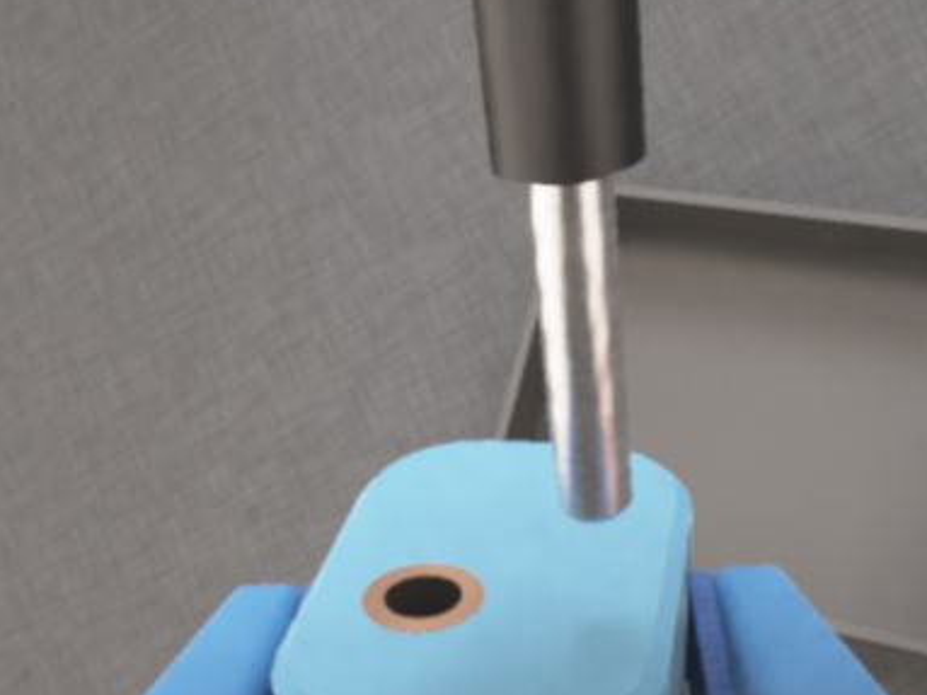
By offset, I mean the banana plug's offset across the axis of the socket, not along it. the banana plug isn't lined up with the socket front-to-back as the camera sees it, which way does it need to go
back, away from the camera
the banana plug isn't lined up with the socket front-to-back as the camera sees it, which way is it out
forward, toward the camera
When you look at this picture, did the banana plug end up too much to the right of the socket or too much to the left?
right
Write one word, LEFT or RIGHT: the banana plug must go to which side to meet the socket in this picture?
LEFT
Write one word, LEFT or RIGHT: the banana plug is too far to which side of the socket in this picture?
RIGHT
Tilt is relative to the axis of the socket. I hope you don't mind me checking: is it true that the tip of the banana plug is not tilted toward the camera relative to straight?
No
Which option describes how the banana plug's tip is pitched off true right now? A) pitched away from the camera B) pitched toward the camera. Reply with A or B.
B
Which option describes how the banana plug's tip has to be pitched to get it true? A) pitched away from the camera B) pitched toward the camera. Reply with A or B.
A
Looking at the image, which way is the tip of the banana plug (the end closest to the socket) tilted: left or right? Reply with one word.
right
